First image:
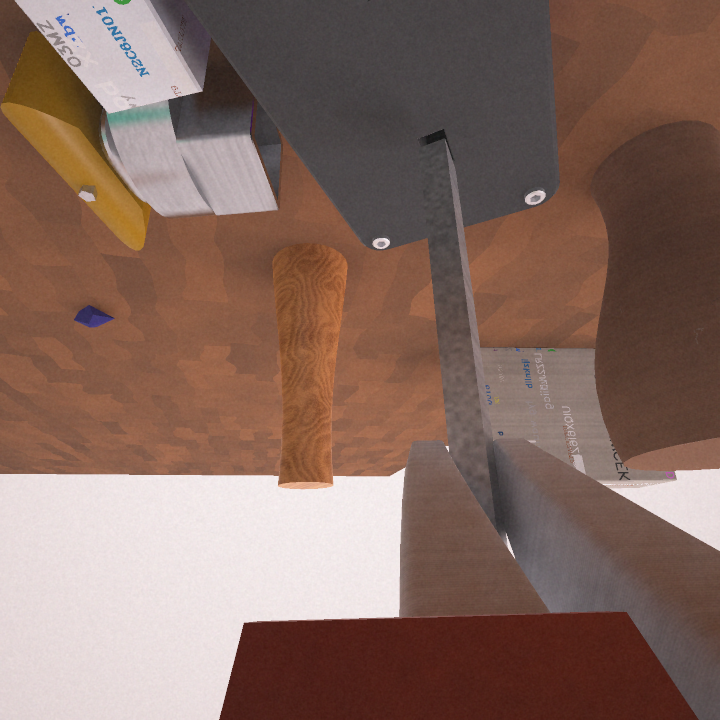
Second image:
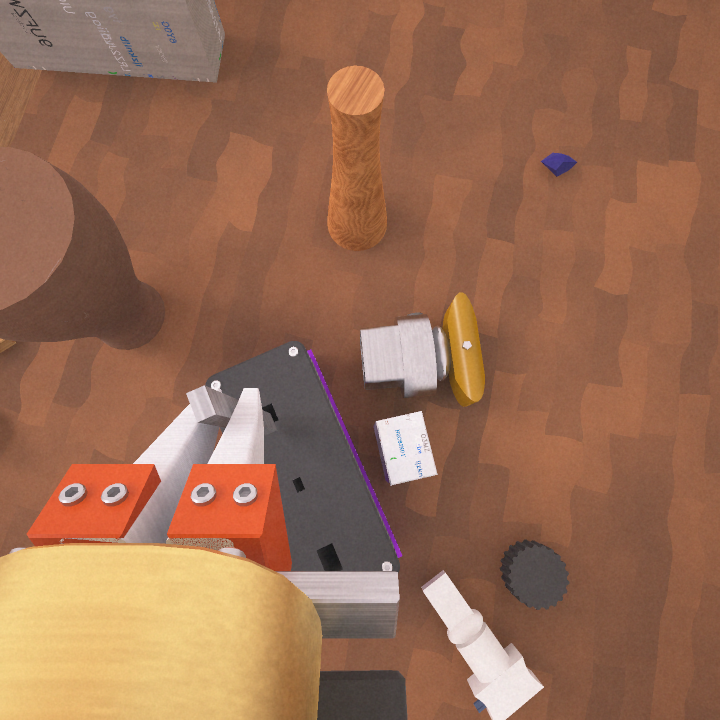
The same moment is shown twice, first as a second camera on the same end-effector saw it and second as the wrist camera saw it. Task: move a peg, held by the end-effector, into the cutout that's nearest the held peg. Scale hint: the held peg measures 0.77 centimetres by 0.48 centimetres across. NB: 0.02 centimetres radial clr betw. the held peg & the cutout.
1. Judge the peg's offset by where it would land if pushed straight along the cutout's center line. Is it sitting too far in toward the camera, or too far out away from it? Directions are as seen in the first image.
Too far in toward the camera
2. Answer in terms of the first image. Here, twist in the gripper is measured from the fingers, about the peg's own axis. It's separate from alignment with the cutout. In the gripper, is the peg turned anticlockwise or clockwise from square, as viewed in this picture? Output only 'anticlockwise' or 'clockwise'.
anticlockwise
